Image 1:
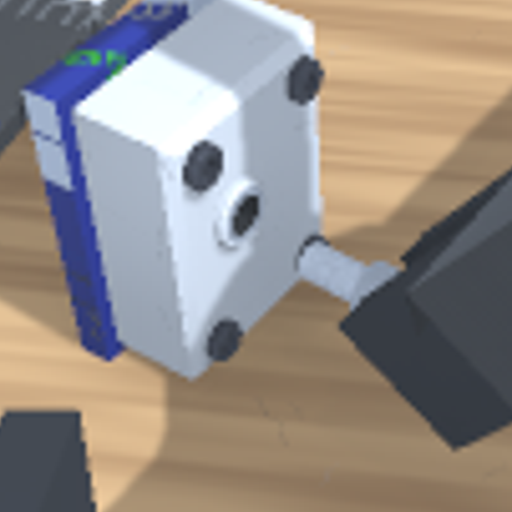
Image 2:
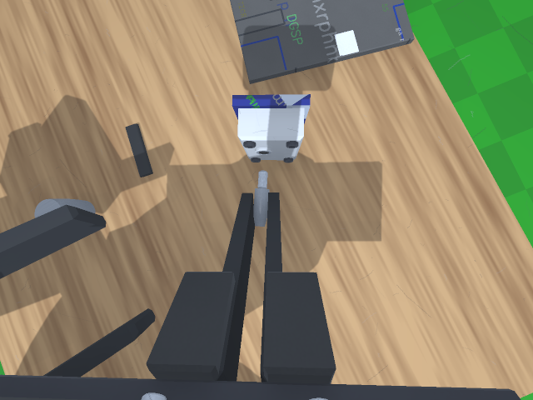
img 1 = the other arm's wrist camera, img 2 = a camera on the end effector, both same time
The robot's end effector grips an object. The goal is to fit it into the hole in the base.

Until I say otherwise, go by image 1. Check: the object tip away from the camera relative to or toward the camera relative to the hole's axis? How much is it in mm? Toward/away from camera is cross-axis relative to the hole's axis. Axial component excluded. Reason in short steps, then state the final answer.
Image 1: tip at [306, 257], hole at [246, 214]
Image 2: tip at [263, 171], hole at [263, 152]
Let g be the gap along the axis, d the offset away from image 1's camera, and s the offset downward in image 1
s ≈ 1.8 mm
In image 1 it looks 10.1 mm out along the axis: 0.87 g + 0.49 d = 10.1
In image 2 it looks 0.0 mm across the axis (right is positive): 0.69 d - 0.72 s = 0.0
Solving: g = 10.6 mm, d = 1.9 mm
Answer: 1.9 mm away
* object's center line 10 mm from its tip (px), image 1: [363, 286]
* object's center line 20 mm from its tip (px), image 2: [261, 204]
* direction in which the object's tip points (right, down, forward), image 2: [0.06, -1.00, 0.07]
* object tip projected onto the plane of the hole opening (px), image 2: [263, 153]
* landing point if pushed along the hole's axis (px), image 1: [246, 229]
